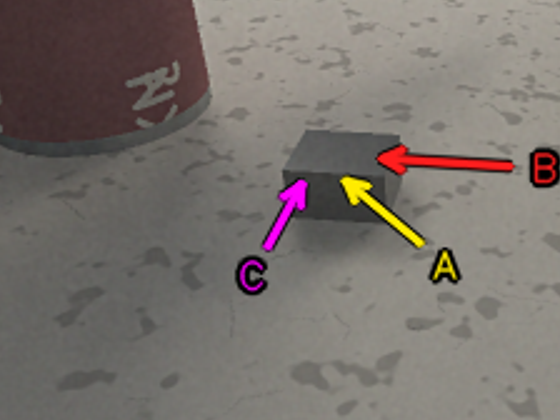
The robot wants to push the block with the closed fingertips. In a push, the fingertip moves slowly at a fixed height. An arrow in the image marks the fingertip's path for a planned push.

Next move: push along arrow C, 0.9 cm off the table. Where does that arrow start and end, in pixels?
From (267, 246) to (301, 184)

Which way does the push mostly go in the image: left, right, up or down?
up

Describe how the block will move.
It slides, and turns clockwise by about 20° (seen from above).
